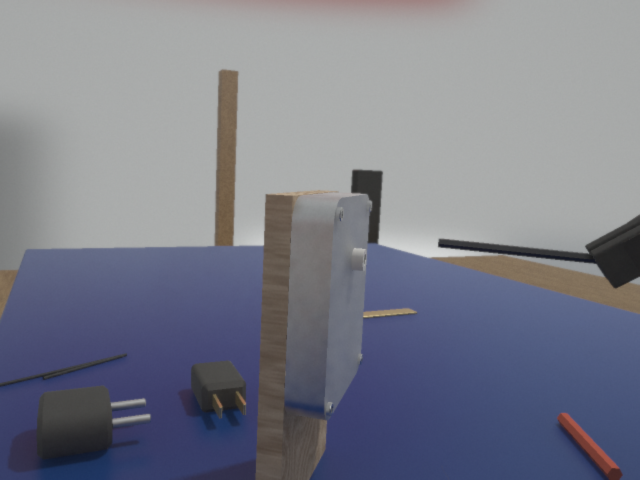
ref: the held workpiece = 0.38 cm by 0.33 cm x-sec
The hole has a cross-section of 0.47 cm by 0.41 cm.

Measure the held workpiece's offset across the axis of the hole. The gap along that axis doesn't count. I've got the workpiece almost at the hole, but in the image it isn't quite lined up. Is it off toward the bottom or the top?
top
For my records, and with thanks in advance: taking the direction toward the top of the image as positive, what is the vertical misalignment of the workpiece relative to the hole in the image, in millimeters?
+9.3 mm
